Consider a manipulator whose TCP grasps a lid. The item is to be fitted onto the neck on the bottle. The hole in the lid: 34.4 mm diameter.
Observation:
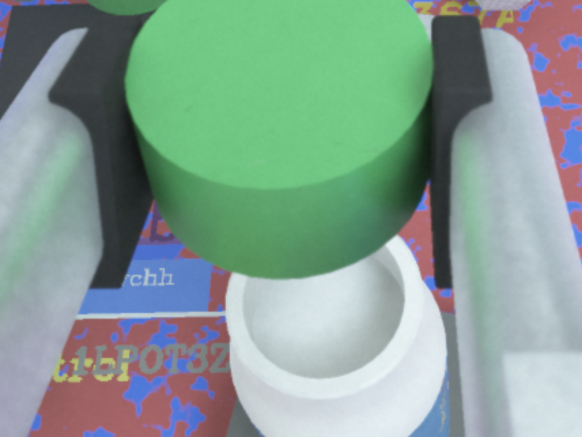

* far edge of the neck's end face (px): [300, 212]

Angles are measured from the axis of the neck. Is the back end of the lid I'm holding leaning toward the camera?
No.
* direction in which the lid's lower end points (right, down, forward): [0.01, 0.69, 0.73]
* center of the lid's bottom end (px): [291, 158]
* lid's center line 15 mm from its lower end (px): [282, 85]
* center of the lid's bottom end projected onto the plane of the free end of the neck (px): [324, 280]
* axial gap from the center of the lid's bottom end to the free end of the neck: 44.5 mm

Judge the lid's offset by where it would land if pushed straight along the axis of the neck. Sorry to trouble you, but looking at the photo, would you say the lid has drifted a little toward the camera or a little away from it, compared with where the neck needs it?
away

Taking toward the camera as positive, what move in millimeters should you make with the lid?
2.7 mm
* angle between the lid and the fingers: 65.6°
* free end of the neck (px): [323, 296]
